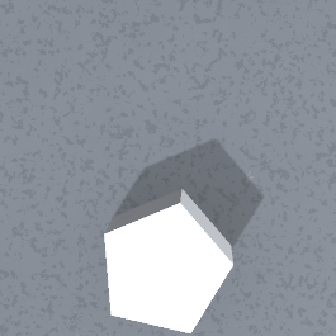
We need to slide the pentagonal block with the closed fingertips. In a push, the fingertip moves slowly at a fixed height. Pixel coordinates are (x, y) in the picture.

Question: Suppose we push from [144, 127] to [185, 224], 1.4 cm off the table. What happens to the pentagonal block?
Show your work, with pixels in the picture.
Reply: In the picture, it goes mostly down.
The center of mass is at [165, 259].
The push's line passes right of the center of mass.
Pushing down, right of the center of mass, turns it clockwise.
Answer: It slides, and turns clockwise by about 25° (seen from above).
